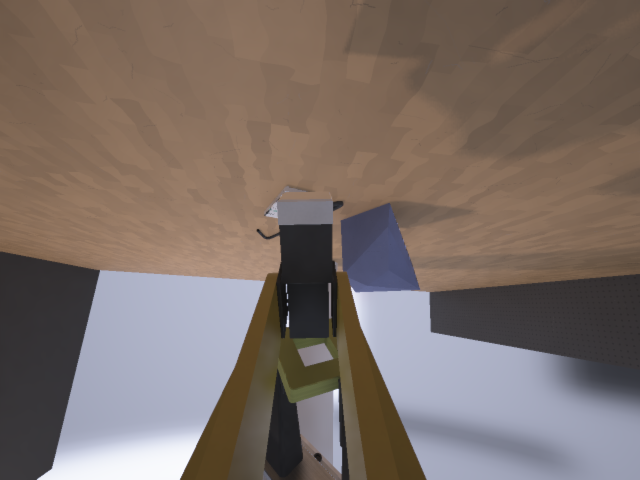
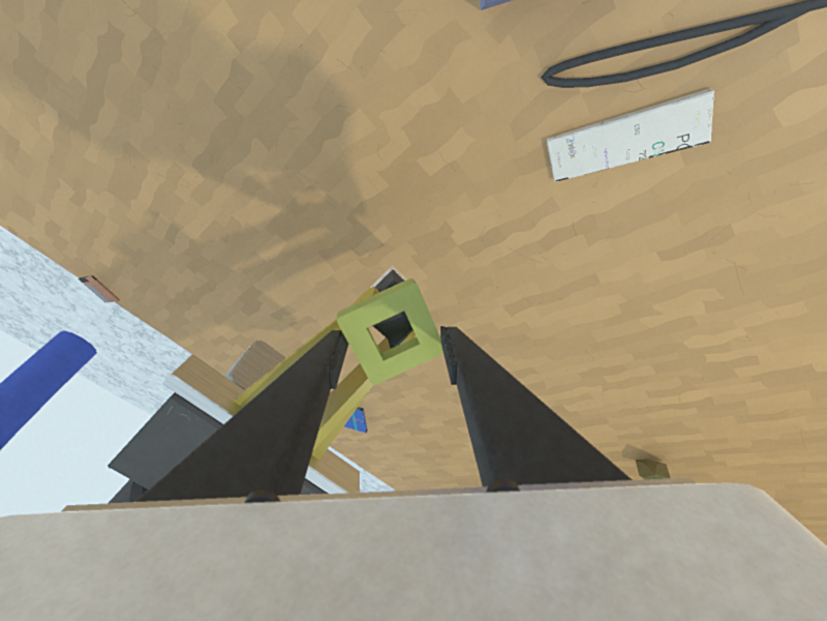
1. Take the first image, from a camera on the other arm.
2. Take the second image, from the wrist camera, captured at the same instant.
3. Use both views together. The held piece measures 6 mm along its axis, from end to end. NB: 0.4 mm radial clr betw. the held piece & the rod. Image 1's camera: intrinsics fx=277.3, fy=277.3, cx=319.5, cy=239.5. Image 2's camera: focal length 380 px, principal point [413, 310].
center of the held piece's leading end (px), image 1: [316, 347]
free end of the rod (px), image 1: [309, 326]
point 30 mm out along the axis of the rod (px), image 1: [311, 386]
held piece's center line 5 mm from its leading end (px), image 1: [315, 357]
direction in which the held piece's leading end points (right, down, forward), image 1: [0.09, -0.93, -0.37]
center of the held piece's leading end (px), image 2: [391, 329]
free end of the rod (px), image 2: [394, 323]
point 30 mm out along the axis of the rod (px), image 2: [396, 357]
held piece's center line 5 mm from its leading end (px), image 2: [393, 334]
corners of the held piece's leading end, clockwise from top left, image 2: [335, 312], [413, 276], [442, 344], [371, 377]
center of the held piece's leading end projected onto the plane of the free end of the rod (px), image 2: [391, 319]
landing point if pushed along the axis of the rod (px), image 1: [315, 325]
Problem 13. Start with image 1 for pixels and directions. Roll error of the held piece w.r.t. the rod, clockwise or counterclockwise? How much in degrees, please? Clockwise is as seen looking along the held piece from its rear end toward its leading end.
22 degrees clockwise
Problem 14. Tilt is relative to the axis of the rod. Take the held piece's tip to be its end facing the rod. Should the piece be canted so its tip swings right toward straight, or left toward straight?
Left
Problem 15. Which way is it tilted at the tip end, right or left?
right
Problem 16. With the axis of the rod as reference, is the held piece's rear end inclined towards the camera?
no
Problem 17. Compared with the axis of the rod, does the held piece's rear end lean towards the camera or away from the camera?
away
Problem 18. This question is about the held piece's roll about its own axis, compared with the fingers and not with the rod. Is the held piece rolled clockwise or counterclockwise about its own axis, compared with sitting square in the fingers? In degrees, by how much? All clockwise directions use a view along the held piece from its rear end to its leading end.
21 degrees counterclockwise
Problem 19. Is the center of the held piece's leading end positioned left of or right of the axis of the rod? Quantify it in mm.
2.3 mm right
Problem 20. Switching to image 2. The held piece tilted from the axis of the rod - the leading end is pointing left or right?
left
